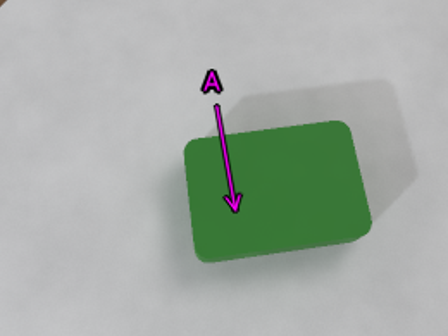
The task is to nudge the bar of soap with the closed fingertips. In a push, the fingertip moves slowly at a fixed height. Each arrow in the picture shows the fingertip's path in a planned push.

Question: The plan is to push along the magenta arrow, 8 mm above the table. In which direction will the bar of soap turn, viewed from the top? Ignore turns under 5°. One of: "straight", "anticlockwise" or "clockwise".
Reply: anticlockwise
